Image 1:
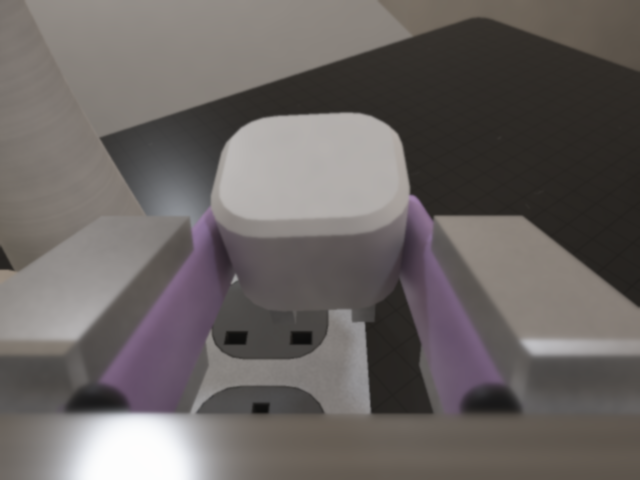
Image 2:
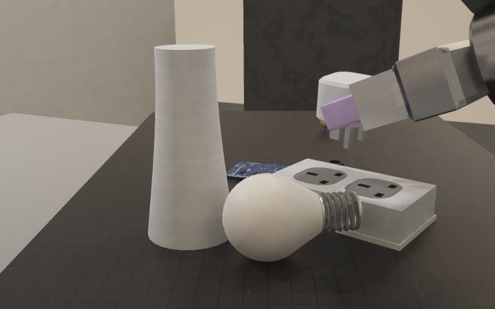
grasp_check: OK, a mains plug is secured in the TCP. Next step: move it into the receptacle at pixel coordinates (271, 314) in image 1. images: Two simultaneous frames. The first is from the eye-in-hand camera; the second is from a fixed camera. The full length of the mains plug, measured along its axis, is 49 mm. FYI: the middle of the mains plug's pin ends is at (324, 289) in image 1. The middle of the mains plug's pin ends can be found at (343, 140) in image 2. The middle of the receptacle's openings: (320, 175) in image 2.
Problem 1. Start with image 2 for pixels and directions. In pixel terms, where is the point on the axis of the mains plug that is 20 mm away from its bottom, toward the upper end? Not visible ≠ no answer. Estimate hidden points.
(345, 116)
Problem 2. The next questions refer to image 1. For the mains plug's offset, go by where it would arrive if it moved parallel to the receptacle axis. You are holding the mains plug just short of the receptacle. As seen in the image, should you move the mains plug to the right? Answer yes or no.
No
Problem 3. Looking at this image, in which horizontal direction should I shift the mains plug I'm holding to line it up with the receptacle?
To the left.
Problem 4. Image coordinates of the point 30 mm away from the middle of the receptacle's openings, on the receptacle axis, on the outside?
(261, 257)
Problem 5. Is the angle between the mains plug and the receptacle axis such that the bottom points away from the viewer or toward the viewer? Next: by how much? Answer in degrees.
Away, 4 degrees
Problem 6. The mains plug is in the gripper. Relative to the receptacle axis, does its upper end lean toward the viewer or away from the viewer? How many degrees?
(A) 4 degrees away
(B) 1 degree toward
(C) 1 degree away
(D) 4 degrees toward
D
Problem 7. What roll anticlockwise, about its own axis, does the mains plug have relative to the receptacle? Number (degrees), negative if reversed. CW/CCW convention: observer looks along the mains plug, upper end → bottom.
0
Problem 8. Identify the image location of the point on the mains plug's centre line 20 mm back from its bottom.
(319, 247)
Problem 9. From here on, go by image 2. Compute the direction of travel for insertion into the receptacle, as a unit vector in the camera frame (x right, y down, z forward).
[0.01, 0.96, 0.28]
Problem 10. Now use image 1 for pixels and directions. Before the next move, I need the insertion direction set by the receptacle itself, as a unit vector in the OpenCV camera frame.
[0.00, 0.70, 0.72]
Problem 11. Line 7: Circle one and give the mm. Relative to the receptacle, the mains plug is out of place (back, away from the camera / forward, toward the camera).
Forward, toward the camera, 11 mm
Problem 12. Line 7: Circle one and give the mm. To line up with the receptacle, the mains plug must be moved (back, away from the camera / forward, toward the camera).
Back, away from the camera, 11 mm
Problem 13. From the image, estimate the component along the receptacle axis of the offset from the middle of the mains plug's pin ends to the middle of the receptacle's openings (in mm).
25 mm
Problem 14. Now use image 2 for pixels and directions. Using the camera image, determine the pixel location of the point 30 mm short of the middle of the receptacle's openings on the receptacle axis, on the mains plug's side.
(321, 137)
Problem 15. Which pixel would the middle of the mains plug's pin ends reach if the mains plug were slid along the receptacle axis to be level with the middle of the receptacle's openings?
(342, 171)
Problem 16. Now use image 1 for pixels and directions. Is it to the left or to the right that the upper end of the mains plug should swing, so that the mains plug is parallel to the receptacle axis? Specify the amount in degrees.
Right, 4 degrees
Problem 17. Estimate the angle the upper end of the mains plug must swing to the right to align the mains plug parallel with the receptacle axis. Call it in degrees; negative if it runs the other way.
4
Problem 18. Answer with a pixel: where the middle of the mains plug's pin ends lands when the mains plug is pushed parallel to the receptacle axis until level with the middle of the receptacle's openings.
(324, 334)
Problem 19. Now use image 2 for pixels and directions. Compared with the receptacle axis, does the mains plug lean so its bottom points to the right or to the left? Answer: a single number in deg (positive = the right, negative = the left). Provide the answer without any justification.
-2
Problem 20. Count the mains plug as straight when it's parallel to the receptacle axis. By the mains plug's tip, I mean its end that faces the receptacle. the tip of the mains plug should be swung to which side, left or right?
right
